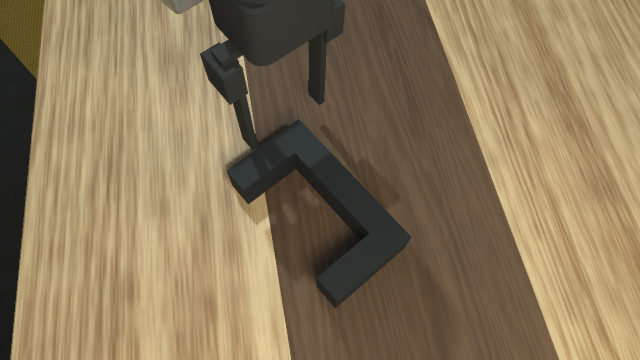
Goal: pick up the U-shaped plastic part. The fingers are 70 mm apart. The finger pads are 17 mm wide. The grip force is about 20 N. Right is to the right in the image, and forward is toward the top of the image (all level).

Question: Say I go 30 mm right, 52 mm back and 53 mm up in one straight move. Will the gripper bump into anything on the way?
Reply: No
